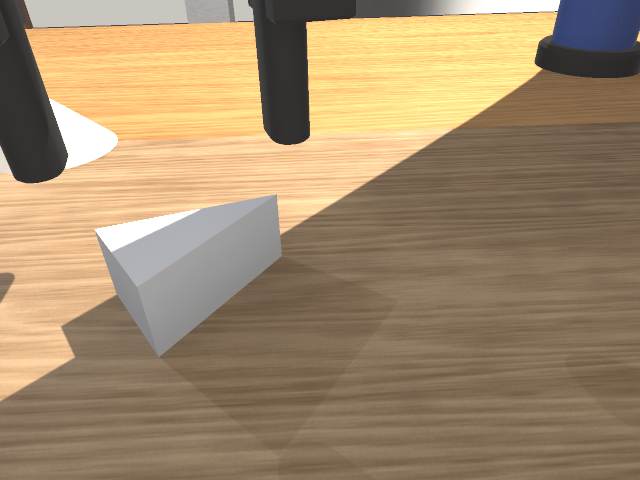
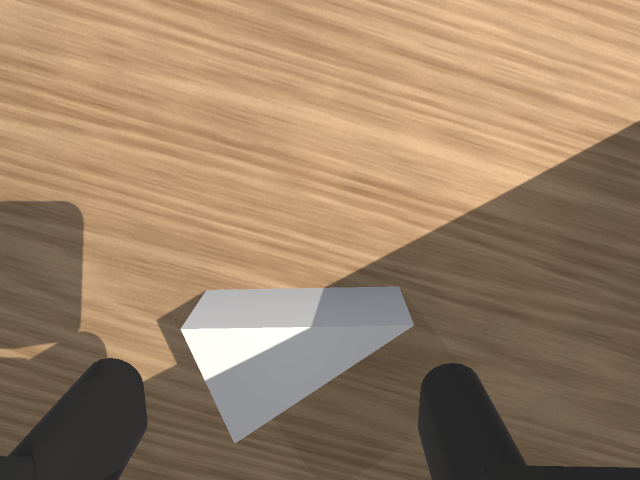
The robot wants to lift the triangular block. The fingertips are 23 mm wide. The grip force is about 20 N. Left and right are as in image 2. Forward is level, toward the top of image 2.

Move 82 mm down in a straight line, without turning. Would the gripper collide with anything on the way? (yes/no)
yes
